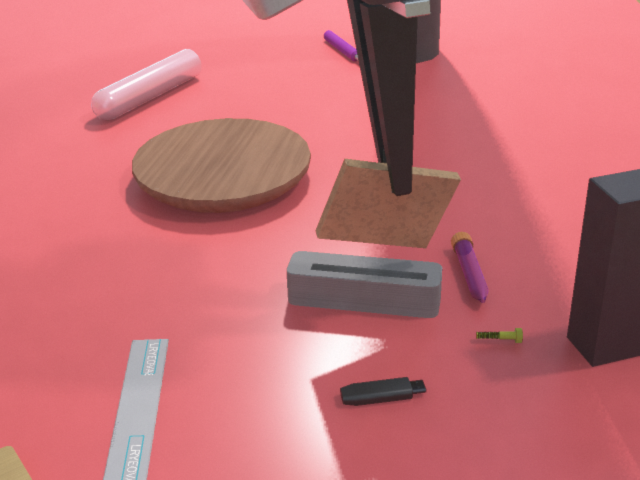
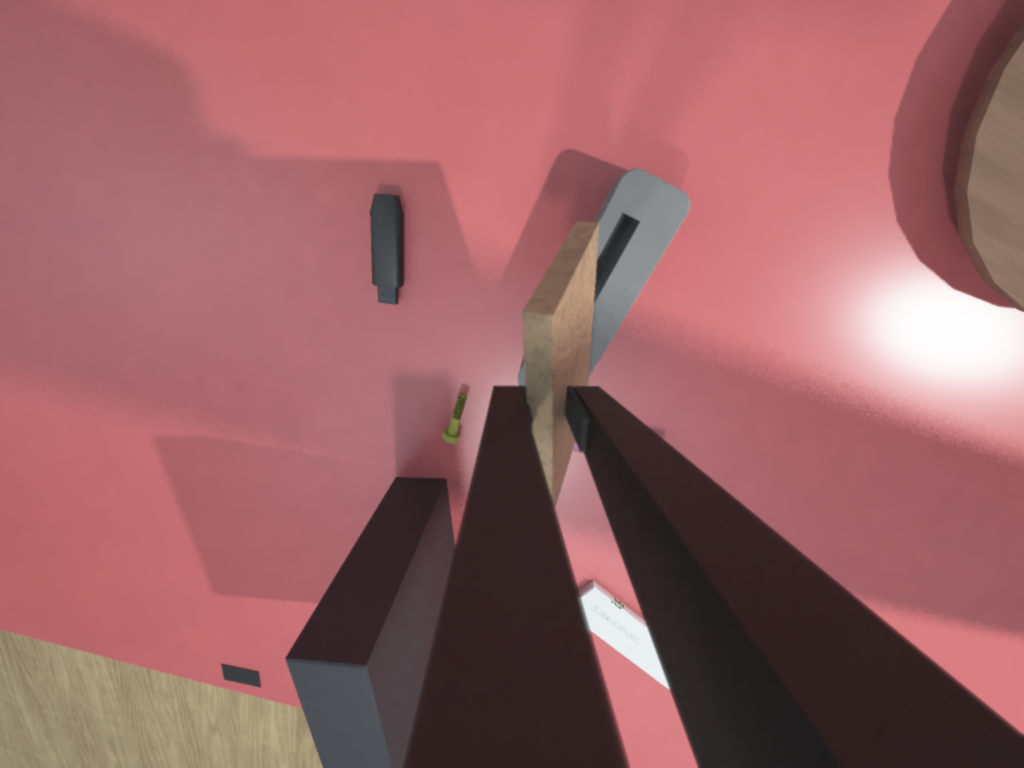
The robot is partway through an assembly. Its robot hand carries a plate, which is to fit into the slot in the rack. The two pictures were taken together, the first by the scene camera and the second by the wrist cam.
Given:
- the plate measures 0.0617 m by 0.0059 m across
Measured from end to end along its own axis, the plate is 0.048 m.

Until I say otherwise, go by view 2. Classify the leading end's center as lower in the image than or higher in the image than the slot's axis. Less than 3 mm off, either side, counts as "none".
none
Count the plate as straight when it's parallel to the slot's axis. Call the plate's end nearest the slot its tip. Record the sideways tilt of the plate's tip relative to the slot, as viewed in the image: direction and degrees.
Right, 12°
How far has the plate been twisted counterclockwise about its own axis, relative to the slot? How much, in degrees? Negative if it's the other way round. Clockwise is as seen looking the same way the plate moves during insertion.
25
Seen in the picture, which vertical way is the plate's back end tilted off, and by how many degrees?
Down, 16°
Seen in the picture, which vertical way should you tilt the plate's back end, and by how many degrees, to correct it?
Up, 16°
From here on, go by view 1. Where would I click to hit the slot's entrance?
(368, 271)
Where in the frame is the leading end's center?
(371, 240)
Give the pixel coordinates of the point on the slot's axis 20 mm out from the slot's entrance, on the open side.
(368, 239)
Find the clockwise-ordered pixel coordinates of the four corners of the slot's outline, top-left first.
(312, 263), (427, 273), (426, 280), (310, 269)
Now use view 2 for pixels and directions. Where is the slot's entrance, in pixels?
(583, 304)
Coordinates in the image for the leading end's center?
(582, 324)
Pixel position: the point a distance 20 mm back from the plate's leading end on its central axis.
(567, 362)
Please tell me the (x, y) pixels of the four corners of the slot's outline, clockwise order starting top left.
(622, 212), (640, 221), (549, 383), (534, 375)
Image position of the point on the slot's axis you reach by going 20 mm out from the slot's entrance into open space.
(585, 319)
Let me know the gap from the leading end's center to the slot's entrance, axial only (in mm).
20.0
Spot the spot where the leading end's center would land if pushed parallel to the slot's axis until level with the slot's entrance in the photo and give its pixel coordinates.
(581, 308)
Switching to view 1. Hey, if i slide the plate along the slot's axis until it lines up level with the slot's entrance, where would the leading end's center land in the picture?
(371, 271)
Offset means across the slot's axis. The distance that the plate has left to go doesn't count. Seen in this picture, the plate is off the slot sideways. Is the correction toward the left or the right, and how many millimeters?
Toward the left, 1.5 mm
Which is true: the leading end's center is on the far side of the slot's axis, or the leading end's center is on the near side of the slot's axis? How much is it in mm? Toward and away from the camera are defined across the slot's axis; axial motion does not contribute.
0.2 mm to the near side
